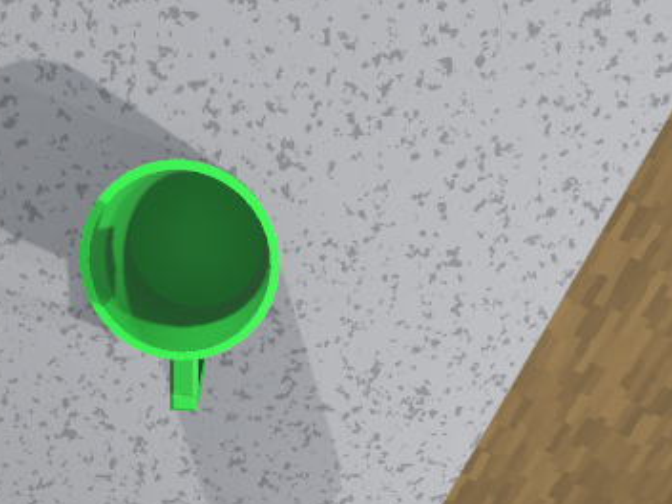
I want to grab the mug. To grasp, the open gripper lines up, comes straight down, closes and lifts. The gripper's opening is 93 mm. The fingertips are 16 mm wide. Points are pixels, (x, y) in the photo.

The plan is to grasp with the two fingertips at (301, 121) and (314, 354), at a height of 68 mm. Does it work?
No
